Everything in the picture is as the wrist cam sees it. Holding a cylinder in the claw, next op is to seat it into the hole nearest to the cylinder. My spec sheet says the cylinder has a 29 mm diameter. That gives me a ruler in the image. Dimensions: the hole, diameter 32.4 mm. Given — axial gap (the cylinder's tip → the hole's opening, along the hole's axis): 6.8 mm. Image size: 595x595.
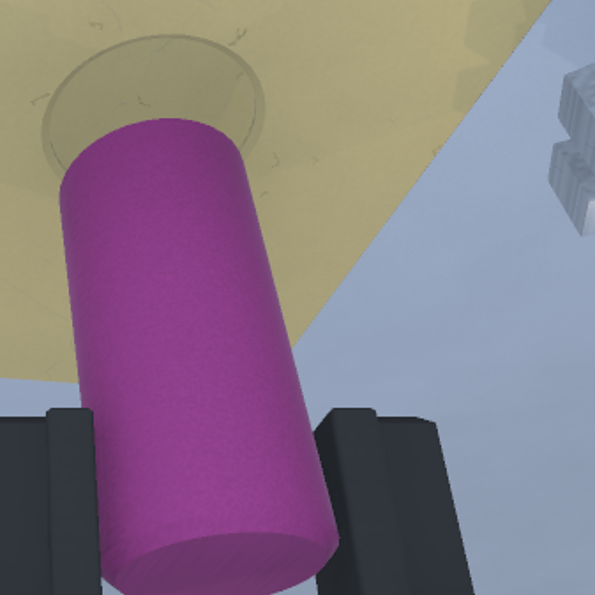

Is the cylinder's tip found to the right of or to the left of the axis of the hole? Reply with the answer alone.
Left
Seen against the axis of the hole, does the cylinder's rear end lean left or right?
Right
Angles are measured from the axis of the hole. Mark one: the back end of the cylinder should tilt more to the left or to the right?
left
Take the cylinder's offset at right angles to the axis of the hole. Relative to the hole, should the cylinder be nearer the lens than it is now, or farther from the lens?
Nearer
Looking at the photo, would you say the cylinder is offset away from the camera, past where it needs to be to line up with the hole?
Yes
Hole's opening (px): (151, 130)
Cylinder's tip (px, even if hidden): (149, 182)
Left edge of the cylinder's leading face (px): (70, 198)
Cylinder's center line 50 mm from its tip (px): (199, 463)
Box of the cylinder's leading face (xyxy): [69, 119, 230, 237]
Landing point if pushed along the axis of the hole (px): (145, 151)
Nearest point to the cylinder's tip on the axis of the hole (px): (155, 161)
